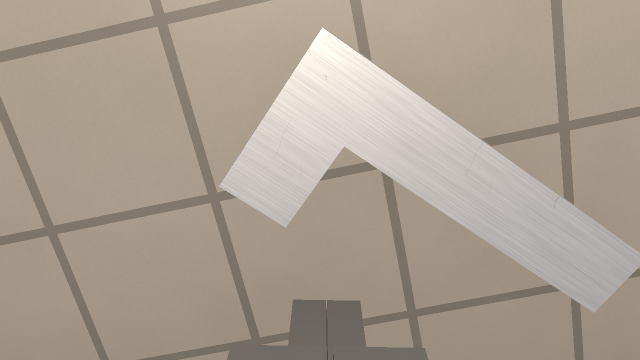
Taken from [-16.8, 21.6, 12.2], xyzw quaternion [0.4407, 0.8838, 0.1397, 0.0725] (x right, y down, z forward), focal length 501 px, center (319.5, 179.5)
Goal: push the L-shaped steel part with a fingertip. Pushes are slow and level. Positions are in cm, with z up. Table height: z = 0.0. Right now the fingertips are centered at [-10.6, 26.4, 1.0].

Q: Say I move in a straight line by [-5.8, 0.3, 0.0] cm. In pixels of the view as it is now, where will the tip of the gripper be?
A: [484, 168]

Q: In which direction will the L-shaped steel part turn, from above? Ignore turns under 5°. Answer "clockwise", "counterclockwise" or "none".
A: counterclockwise
